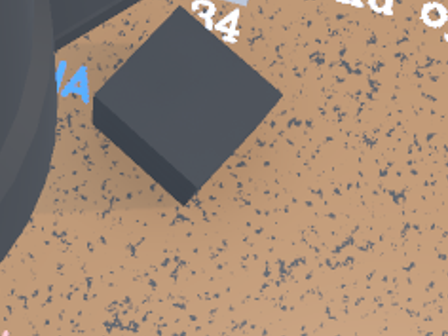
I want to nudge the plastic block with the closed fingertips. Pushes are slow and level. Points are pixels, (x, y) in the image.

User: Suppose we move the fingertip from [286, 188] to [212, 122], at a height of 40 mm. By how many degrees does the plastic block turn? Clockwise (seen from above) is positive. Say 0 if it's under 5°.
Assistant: 0
